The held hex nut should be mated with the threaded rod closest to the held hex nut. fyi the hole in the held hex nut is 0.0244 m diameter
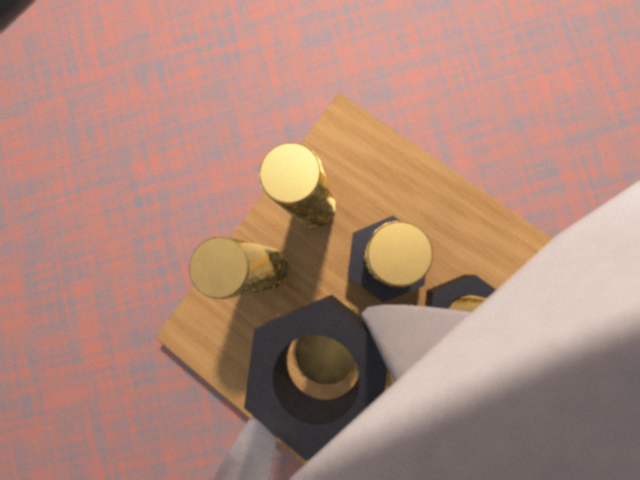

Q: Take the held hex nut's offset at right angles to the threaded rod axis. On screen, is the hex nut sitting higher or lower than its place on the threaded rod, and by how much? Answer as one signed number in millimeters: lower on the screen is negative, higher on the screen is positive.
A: -1 mm
